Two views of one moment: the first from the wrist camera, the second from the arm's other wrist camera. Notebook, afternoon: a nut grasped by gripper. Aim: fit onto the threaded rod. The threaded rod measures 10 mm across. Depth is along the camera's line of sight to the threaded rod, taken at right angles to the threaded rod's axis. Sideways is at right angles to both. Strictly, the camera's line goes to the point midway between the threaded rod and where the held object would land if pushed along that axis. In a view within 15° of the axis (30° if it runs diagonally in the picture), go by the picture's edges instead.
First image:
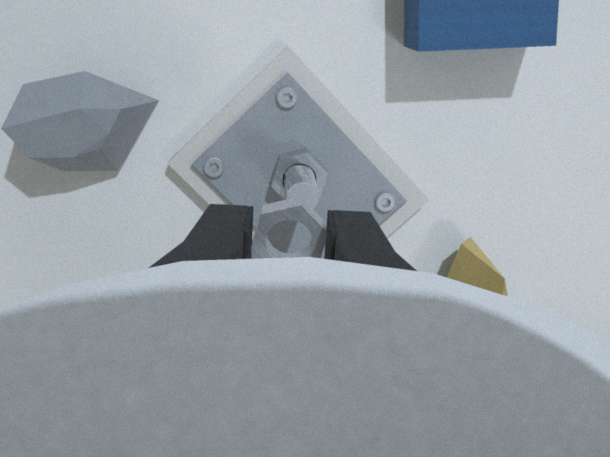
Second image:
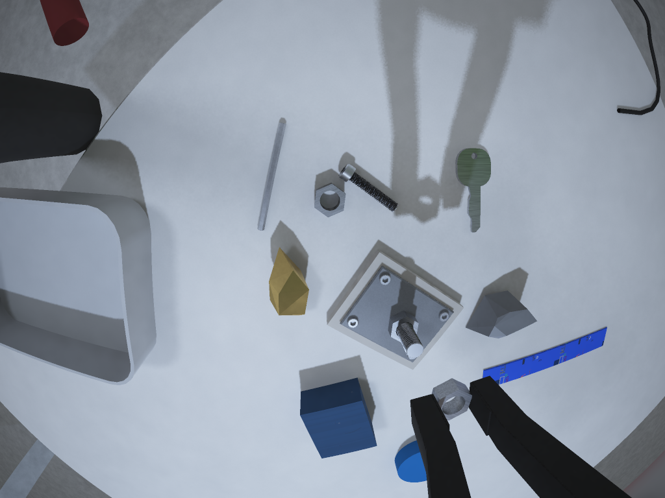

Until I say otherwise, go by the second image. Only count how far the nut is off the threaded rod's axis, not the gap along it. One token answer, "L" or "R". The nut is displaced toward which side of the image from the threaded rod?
R

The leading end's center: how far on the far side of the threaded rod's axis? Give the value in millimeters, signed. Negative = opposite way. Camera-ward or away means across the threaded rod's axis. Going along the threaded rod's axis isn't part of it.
+2.9

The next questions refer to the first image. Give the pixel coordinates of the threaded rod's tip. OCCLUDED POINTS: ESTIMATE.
[302, 198]

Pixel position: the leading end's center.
[289, 231]

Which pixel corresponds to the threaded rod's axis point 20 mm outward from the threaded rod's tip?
[306, 218]

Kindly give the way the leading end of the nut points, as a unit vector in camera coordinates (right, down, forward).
[-0.01, -0.29, 0.96]

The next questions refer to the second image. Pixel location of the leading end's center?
[446, 393]

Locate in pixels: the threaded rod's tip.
[415, 350]

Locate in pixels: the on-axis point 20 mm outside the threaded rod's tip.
[425, 372]

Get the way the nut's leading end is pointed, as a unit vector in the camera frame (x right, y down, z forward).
[-0.09, -0.27, 0.96]

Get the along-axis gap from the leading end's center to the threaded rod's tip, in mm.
37.2

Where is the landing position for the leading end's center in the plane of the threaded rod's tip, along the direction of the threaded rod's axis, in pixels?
[424, 350]

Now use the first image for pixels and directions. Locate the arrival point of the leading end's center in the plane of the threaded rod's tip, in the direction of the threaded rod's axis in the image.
[285, 193]

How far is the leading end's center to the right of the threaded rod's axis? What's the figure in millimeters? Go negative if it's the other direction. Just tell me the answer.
-4.8

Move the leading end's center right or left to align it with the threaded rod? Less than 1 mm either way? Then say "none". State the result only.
right
